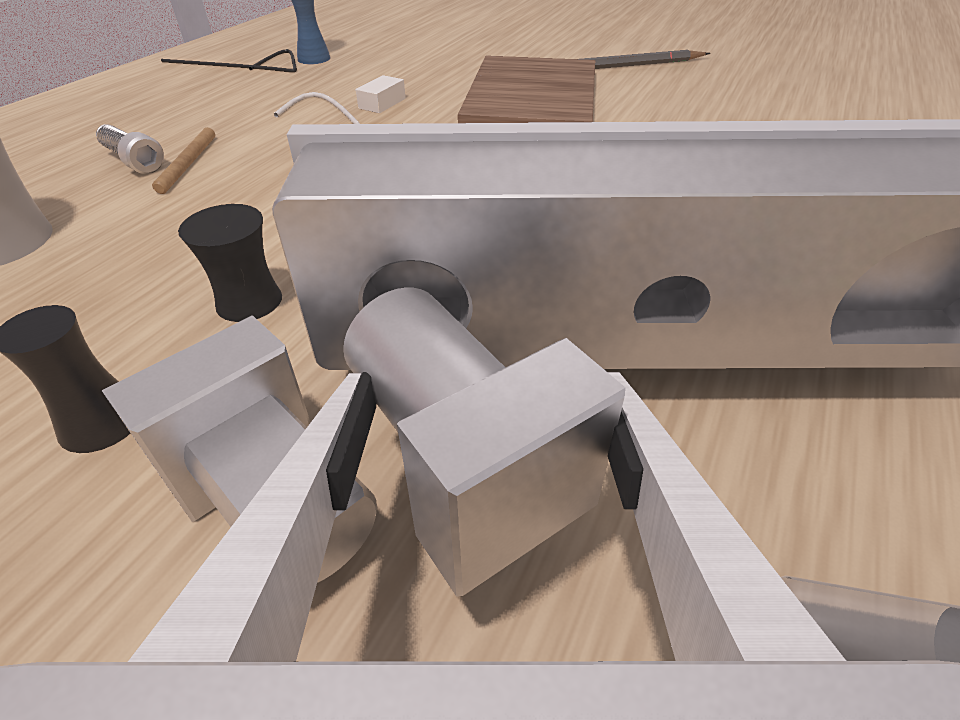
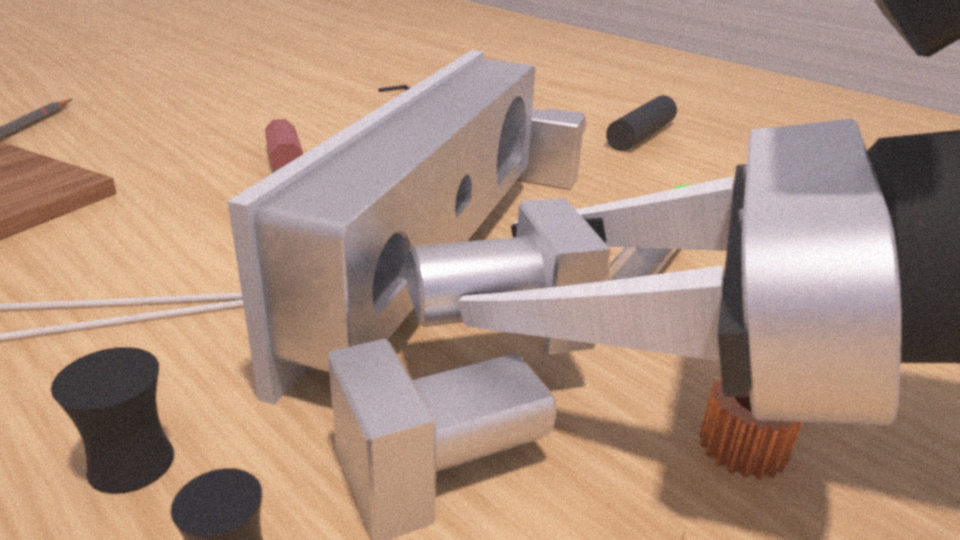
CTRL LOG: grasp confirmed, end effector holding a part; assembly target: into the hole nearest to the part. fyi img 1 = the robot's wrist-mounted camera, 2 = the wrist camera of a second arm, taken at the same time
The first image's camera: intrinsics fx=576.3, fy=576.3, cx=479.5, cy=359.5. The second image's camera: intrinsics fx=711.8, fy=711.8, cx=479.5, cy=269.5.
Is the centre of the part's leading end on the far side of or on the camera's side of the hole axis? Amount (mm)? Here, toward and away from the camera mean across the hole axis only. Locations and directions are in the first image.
far side, 1.2 mm
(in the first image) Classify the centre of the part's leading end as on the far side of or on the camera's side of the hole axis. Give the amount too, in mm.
far side, 1.2 mm
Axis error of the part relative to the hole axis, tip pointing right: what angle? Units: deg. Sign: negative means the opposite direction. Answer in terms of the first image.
-34
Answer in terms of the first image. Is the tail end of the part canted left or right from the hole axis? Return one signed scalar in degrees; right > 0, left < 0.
34
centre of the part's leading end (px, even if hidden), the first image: (392,332)
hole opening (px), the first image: (415,307)
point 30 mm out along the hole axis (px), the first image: (404,391)
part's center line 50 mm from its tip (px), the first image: (512,469)
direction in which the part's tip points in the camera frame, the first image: [-0.57, -0.57, 0.59]
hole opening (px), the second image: (392,274)
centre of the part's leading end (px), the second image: (413,288)
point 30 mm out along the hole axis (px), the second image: (477,293)
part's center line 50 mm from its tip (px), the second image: (557,273)
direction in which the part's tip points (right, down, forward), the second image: [-0.96, 0.10, -0.25]
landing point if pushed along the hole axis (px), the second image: (386,282)
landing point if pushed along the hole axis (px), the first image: (396,308)
